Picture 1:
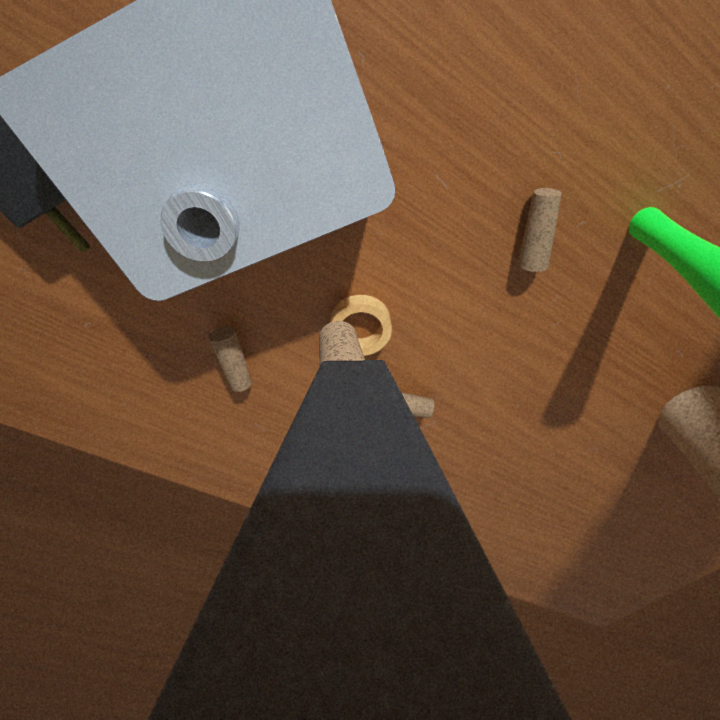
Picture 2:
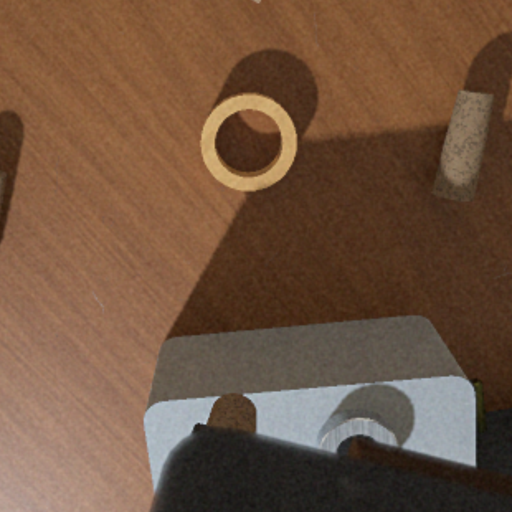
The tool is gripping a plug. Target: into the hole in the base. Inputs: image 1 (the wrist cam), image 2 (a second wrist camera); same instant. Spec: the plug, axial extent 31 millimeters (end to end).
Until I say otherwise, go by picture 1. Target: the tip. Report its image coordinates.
[337, 337]
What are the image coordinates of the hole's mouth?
[198, 228]
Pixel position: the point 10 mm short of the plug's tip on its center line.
[341, 358]
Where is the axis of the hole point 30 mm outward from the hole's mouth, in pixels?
[170, 274]
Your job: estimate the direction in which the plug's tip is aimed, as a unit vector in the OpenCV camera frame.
[-0.13, -0.56, 0.82]
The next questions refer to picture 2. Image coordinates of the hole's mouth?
[358, 455]
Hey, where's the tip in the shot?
[234, 413]
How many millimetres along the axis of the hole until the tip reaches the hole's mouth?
31.7 mm
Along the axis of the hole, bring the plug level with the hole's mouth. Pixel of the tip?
[234, 355]
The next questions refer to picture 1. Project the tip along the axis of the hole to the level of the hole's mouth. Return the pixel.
[337, 281]
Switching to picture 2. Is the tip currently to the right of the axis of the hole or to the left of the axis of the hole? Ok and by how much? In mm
left, 28.1 mm
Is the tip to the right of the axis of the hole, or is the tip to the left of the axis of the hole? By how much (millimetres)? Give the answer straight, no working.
left, 28.1 mm
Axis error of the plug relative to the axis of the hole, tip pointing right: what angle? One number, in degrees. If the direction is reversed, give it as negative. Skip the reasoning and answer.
6
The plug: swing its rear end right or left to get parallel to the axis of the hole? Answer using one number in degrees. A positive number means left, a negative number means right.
-6
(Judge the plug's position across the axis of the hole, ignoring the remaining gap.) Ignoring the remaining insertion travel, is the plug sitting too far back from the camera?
No.
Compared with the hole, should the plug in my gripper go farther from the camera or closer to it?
It should go farther from the camera.
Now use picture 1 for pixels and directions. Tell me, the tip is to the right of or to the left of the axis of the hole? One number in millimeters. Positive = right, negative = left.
44.2
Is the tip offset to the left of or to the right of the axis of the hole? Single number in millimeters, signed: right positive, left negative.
44.2
